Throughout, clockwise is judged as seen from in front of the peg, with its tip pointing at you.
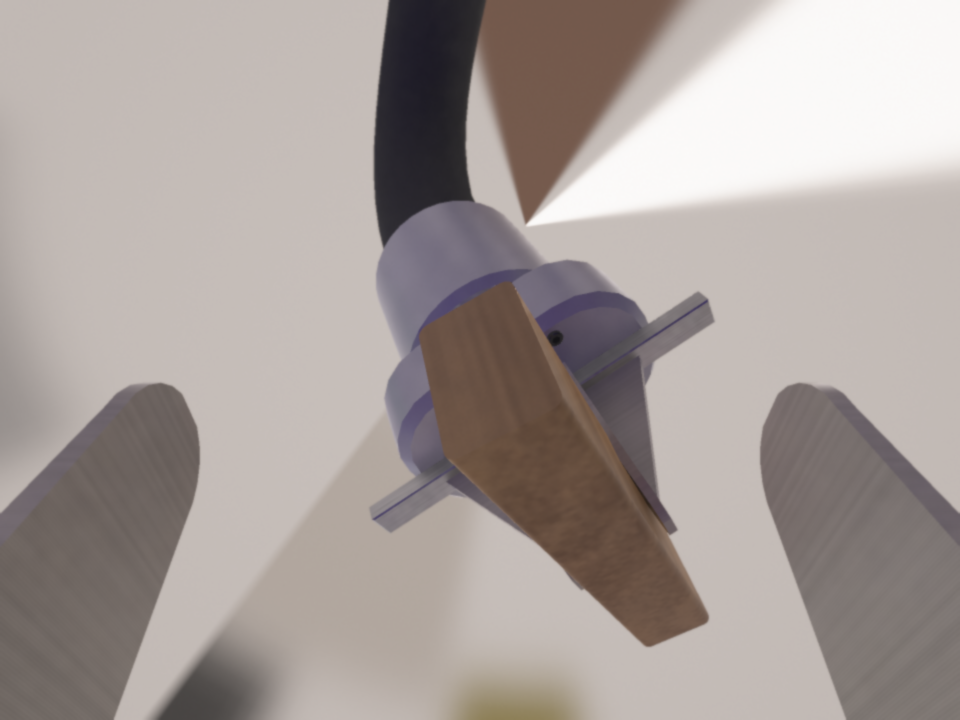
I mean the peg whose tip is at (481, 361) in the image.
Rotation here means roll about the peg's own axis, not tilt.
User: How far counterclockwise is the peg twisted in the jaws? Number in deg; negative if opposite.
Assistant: -8

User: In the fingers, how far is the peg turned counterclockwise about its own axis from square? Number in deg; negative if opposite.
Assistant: -8
